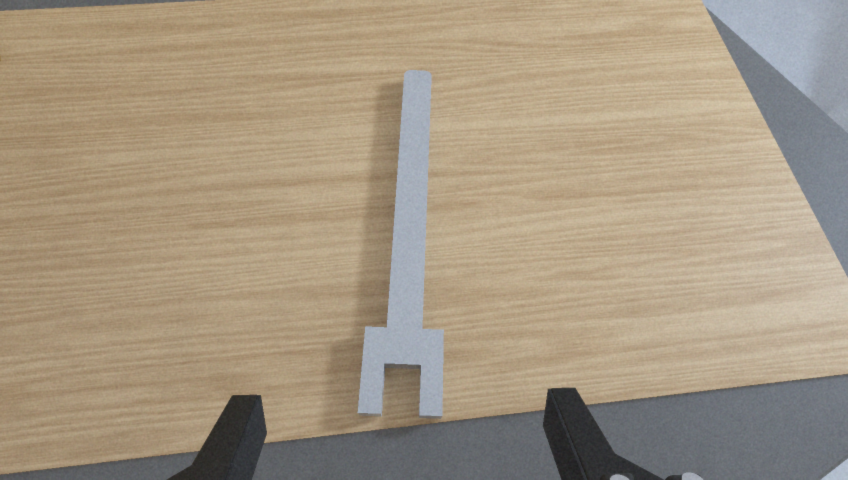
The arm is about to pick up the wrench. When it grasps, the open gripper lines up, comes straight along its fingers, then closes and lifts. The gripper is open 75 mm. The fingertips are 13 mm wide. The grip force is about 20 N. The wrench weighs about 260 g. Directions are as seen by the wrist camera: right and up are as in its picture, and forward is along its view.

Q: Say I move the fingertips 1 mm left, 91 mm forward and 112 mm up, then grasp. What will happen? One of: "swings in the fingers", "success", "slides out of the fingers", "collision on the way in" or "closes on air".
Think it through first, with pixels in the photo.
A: Open fingertips: (326, 91) and (493, 92)
Their height above the table: 57 mm
Way in: clear.
Between the pads: nothing. They close 55 mm to the side of it.
Answer: closes on air

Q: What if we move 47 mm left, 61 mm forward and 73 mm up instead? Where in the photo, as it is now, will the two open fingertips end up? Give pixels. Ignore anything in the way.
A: (193, 171) and (387, 170)

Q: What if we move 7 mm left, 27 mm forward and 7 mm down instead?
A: (269, 406) and (503, 400)

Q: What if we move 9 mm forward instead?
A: (275, 402) and (537, 396)

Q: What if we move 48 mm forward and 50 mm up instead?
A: (307, 227) and (513, 225)

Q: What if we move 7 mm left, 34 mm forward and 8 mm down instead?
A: (275, 402) and (498, 397)
